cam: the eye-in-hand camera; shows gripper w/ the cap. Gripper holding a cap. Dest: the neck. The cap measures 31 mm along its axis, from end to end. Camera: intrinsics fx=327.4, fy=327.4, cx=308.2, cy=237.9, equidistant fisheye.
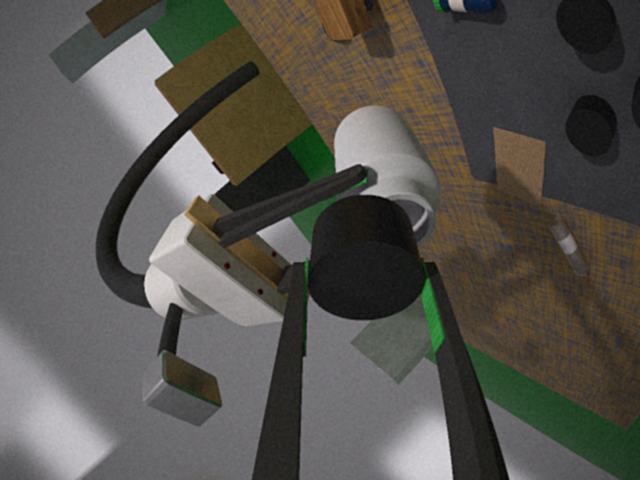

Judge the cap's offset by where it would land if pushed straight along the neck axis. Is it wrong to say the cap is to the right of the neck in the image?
Yes
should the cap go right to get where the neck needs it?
yes
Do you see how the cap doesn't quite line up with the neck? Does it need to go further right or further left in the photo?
It needs to go further right.
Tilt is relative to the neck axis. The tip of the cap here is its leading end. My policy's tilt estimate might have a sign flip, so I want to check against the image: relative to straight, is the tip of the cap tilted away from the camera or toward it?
The tip is tilted away from the camera.
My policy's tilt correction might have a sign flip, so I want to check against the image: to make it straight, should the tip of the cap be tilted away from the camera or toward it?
The tip should be tilted toward the camera.
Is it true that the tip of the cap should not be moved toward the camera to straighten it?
No
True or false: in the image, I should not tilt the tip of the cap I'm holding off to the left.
False
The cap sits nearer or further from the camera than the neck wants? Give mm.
Nearer, 10.3 mm.
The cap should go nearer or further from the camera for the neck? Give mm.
Further, 10.3 mm.
